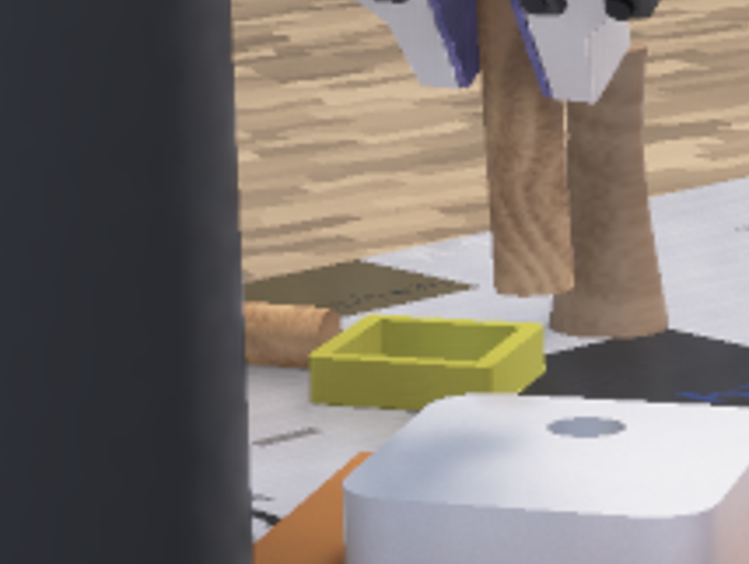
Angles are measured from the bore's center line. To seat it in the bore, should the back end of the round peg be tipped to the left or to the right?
right

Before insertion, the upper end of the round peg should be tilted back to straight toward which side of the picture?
Right

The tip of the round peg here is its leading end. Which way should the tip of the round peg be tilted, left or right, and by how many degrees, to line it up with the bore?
Left, 2 degrees

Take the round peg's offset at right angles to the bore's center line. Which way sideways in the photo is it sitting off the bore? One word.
left

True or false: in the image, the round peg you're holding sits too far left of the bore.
True
